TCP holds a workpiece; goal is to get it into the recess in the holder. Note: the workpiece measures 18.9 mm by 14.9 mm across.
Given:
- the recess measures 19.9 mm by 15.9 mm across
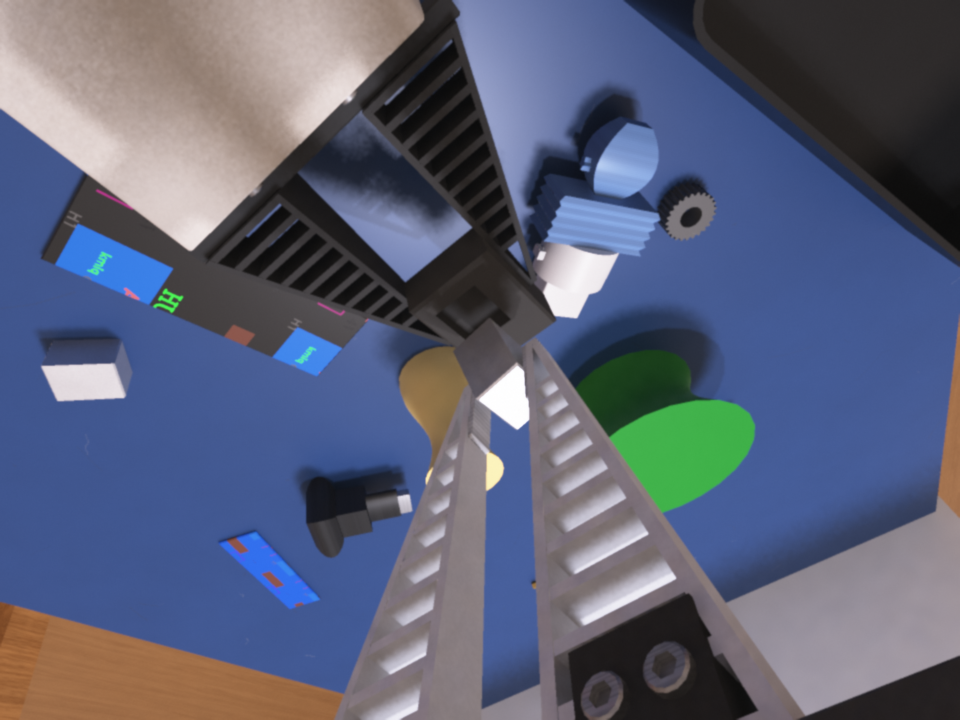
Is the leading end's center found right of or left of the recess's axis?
Right

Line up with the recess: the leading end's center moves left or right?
Left

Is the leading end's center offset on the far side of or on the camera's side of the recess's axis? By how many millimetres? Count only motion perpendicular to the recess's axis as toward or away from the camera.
Far side, 2.7 mm

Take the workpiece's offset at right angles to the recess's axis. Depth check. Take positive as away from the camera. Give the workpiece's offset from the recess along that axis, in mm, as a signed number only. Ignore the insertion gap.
+2.7

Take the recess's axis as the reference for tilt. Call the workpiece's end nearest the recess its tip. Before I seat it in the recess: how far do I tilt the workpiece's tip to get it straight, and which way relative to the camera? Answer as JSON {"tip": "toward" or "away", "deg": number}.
{"tip": "toward", "deg": 6.6}

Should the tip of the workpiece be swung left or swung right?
It should be swung right.

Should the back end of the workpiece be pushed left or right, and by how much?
Left, 7.0°

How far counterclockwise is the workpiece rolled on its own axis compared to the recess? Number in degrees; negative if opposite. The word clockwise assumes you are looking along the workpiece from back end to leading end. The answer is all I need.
+0.2

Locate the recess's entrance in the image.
[474, 317]

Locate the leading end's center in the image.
[489, 349]

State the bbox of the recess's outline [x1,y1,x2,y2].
[435, 285, 511, 346]

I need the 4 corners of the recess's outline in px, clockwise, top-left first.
[435, 315], [474, 285], [511, 319], [473, 346]

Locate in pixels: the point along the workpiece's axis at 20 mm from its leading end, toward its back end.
[511, 388]

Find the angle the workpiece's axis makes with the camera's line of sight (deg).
38.7°

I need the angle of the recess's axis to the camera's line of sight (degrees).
41.3°

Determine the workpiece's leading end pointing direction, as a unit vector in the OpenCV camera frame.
[-0.30, -0.56, 0.78]

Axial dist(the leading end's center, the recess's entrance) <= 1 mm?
No

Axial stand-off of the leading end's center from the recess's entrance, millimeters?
13.4 mm

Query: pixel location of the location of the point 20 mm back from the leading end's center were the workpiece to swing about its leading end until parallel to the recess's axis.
[505, 397]

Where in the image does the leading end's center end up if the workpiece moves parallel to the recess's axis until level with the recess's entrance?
[480, 322]
